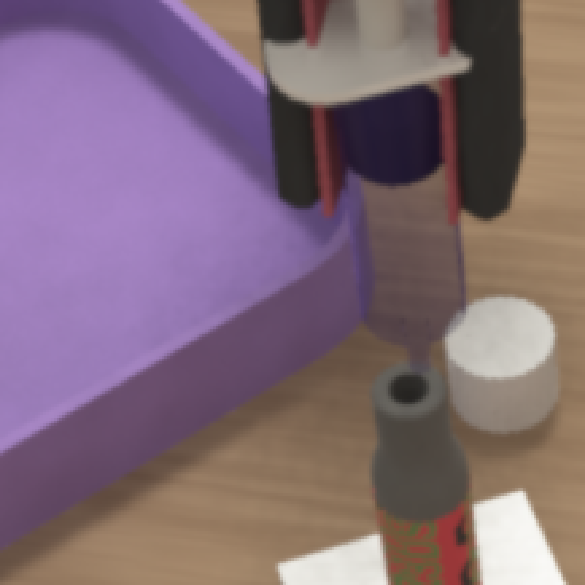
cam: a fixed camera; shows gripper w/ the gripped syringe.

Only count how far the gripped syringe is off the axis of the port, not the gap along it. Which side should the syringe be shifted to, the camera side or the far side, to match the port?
The far side, 4 mm.
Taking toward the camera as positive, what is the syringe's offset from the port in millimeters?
4 mm
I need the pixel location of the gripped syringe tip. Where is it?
(420, 365)
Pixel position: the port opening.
(408, 388)
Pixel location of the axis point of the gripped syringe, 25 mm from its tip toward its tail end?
(406, 240)
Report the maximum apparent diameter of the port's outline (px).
42
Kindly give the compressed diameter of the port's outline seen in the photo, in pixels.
31
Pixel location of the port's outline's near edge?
(410, 404)
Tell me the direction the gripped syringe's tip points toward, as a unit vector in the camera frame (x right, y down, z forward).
[0.01, 0.60, 0.80]
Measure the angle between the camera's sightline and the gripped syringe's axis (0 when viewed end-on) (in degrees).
40
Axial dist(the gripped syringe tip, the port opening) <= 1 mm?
no
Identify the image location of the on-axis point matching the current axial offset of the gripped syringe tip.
(402, 347)
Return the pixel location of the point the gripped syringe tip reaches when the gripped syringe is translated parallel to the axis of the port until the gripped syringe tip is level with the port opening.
(425, 407)
